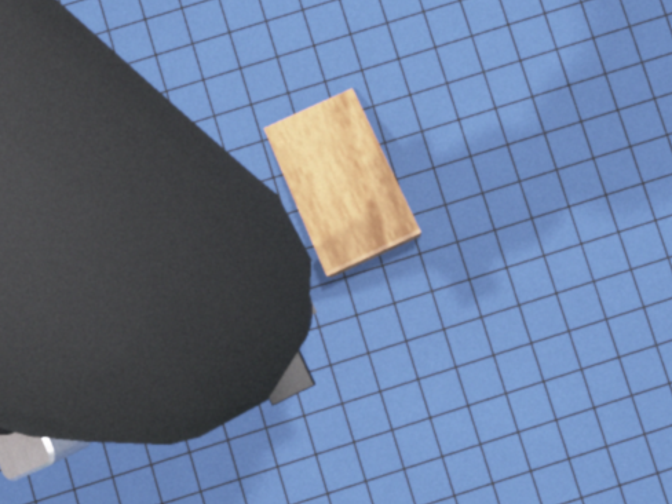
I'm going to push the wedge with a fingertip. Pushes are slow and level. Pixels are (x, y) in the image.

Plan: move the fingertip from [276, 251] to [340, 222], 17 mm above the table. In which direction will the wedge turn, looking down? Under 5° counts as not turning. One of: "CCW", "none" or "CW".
CCW
